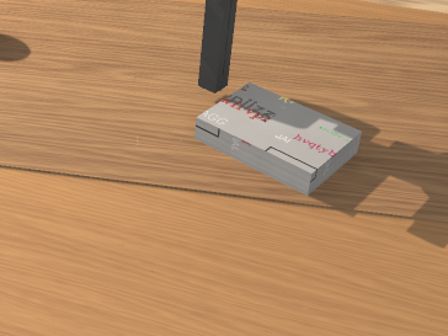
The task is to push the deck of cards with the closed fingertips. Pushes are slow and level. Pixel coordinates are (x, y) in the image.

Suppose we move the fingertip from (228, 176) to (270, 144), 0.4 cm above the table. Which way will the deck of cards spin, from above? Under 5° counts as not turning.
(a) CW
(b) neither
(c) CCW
b
